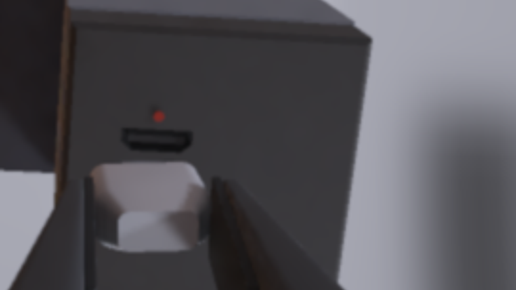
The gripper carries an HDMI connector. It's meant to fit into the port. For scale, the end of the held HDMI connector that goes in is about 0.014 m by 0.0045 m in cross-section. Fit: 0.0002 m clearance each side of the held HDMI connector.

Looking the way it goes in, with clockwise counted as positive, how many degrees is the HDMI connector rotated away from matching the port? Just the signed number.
-4

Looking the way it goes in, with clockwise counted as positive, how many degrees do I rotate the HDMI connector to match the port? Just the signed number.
+4

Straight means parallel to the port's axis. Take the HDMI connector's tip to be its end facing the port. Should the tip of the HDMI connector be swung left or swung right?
It should be swung right.

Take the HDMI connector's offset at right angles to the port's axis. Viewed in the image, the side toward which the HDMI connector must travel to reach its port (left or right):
Right

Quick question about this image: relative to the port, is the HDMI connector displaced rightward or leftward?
It's displaced leftward.

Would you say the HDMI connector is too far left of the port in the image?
Yes

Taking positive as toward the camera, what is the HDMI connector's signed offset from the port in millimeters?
-2 mm

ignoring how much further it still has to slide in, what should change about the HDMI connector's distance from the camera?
make it closer

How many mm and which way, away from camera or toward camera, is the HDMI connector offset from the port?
2 mm away from the camera.

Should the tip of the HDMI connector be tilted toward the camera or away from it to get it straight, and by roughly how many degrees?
Toward the camera, 3°
